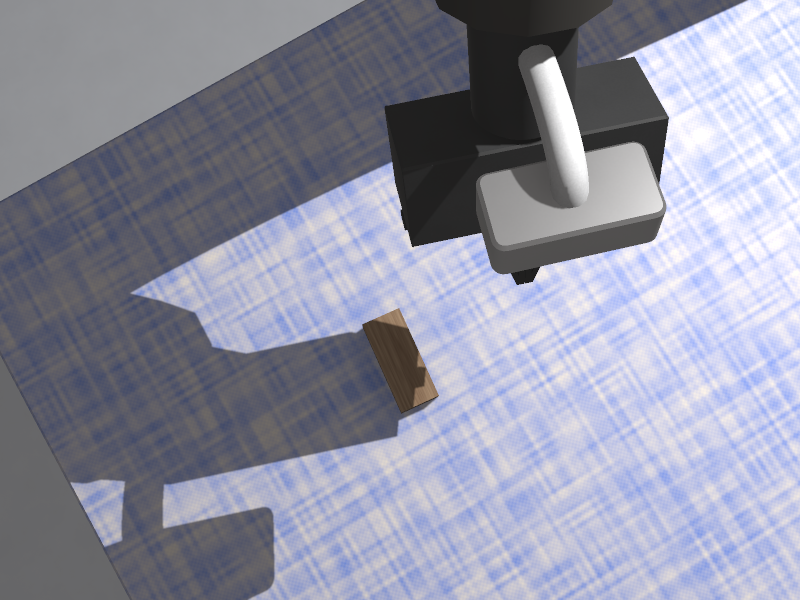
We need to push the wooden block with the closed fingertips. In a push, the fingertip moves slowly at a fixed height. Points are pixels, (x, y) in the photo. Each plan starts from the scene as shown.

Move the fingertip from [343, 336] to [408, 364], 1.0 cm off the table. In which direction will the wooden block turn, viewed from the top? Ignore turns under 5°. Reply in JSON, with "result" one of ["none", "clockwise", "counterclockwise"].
{"result": "clockwise"}

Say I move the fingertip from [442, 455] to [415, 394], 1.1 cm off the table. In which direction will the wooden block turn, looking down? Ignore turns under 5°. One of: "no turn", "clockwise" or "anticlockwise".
no turn

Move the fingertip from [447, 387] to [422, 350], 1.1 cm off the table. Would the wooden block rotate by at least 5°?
No
